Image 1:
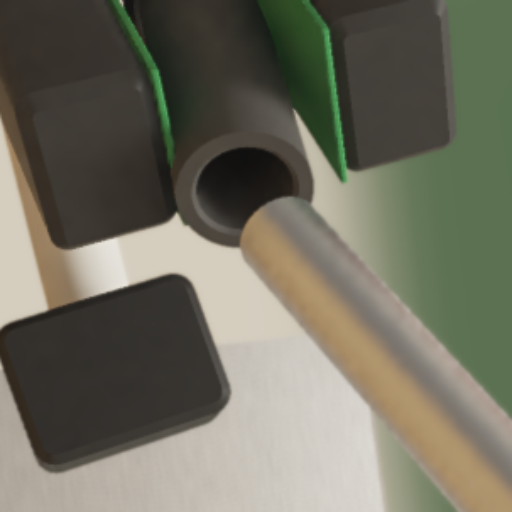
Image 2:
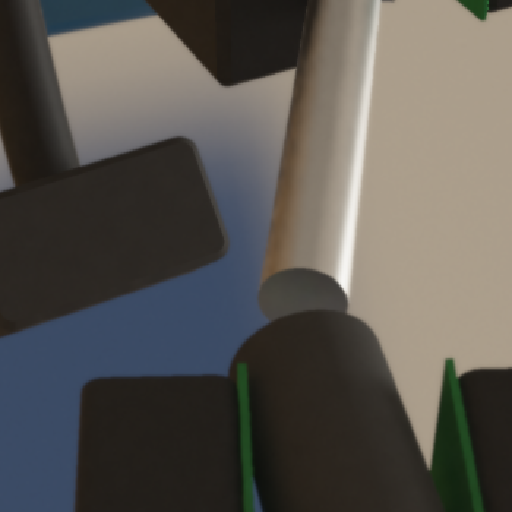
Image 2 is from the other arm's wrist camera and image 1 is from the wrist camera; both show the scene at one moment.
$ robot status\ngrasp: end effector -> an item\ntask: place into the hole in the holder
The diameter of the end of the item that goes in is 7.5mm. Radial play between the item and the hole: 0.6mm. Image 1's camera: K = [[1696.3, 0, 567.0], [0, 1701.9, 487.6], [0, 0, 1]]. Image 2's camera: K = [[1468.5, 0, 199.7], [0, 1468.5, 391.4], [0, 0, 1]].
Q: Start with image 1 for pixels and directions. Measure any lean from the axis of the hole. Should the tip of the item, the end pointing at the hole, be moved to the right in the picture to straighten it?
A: Yes

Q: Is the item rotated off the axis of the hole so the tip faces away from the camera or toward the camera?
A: Toward

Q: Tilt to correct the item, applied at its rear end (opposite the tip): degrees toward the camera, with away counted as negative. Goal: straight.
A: 3°

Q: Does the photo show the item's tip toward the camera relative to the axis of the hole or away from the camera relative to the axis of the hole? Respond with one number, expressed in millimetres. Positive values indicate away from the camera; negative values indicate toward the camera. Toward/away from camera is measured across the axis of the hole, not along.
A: -0.8

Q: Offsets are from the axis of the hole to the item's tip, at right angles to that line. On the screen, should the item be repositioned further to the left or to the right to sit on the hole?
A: It should be repositioned further to the left.
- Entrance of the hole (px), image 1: (245, 191)
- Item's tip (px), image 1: (280, 235)
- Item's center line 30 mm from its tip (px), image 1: (465, 443)
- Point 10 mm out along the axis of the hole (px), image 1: (262, 258)
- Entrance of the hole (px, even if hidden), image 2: (304, 368)
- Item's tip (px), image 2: (302, 301)
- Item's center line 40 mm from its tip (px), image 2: (340, 28)
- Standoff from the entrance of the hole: 8.6 mm
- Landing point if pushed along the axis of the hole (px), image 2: (327, 373)
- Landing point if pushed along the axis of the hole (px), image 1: (265, 179)

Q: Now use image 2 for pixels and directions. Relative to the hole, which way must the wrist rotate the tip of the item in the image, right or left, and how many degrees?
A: Right, 18 degrees

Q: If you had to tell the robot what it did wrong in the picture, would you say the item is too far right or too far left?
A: I'd say it's too far right.

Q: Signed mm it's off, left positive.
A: -1.6 mm
